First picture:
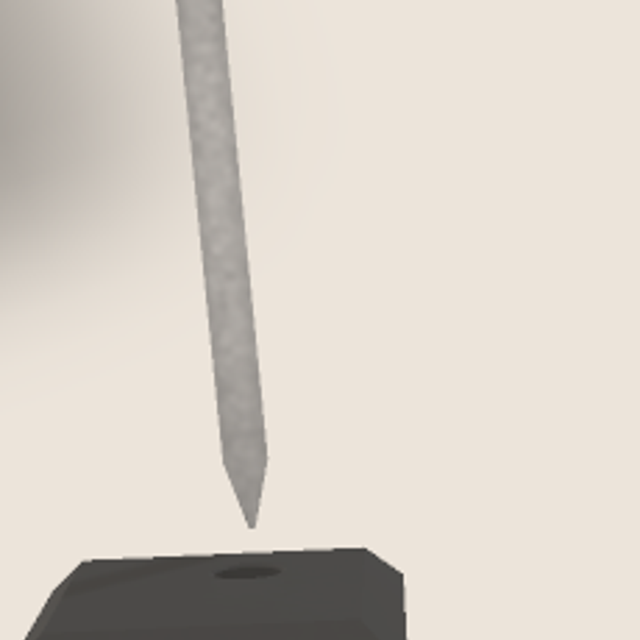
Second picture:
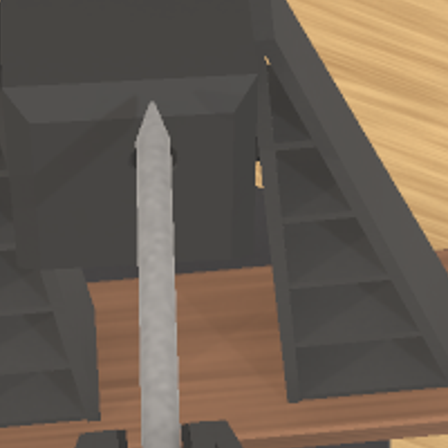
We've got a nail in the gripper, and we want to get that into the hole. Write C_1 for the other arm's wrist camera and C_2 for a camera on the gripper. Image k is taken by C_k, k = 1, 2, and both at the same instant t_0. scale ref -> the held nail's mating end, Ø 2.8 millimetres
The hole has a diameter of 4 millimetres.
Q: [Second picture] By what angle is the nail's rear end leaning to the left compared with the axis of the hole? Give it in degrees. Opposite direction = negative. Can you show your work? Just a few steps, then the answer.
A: Tip at (152, 103)
30 mm back along its center line: (160, 408)
If it were straight, that would be at (176, 407)
The difference has a component of 16.6 px to the left
At about 13.83 px/mm, that's 16.6 / 13.83 = 1.2 mm
Its rear end leans asin(1.2 / 30) = 2° that way, so its tip points to the right
Answer: +2
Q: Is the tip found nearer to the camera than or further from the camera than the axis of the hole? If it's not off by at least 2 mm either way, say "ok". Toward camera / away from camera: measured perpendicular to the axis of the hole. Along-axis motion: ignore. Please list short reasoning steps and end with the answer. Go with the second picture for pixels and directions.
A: The second picture: tip at (152, 103), hole at (154, 160)
The first picture: tip at (252, 527), hole at (247, 571)
Let g be the gap along the axis, d the offset away from the second picture's camera, and s the offset to the right in the second picture
s ≈ 0.2 mm
In the second picture it looks -4.6 mm out along the axis: 0.75 g + 0.66 d = -4.6
In the first picture it looks 2.6 mm out along the axis: 0.98 g - 0.2 d - 0.01 s = 2.6
Solving: g = 1.0 mm, d = -8.1 mm
Answer: Nearer
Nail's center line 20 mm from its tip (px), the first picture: (219, 200)
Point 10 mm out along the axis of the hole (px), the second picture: (161, 252)
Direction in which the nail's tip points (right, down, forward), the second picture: [-0.02, -0.71, 0.70]
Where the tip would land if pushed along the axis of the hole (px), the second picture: (151, 94)
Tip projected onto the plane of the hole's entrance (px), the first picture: (253, 543)
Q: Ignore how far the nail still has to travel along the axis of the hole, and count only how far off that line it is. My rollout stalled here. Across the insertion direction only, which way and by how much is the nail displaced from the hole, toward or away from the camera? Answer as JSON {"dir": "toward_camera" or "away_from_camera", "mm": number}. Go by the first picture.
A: {"dir": "away_from_camera", "mm": 8.1}
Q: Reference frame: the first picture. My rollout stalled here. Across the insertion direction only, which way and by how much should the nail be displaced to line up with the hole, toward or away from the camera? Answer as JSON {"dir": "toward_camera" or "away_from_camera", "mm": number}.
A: {"dir": "toward_camera", "mm": 8.1}
